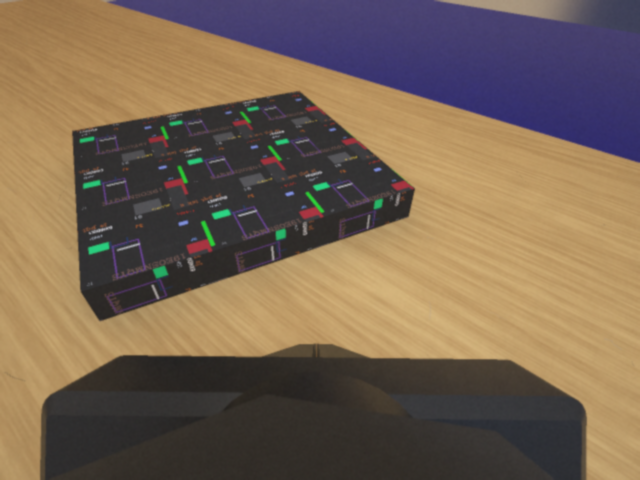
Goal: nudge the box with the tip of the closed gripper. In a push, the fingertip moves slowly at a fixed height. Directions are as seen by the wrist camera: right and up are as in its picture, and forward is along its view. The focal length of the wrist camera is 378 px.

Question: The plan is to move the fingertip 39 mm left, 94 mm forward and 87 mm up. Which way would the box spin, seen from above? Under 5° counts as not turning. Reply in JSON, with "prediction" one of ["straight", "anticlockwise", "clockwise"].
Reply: {"prediction": "anticlockwise"}

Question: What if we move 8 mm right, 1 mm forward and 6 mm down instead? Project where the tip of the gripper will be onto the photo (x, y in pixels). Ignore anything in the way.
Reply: (333, 363)
